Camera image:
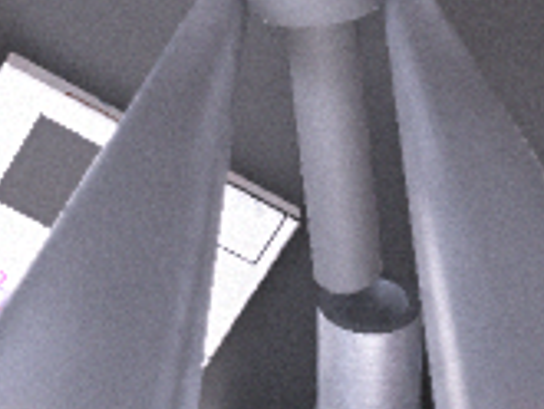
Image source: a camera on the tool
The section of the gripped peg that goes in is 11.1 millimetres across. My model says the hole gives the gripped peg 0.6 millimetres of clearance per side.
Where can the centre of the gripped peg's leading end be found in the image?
[348, 279]
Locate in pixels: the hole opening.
[370, 300]
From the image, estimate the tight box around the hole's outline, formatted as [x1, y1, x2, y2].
[331, 277, 408, 325]
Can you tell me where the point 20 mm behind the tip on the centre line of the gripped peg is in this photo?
[336, 168]
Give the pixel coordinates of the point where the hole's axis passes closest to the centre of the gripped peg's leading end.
[370, 286]
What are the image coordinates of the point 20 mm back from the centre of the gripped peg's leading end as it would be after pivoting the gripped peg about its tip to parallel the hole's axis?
[349, 165]
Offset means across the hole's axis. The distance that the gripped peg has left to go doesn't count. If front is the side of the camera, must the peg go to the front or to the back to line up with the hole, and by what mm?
To the front, 2 mm.
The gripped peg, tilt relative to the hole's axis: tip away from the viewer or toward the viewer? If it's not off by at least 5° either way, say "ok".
ok
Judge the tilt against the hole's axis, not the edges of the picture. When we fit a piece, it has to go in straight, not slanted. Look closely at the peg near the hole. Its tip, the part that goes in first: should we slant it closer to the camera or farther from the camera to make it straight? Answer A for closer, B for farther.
A
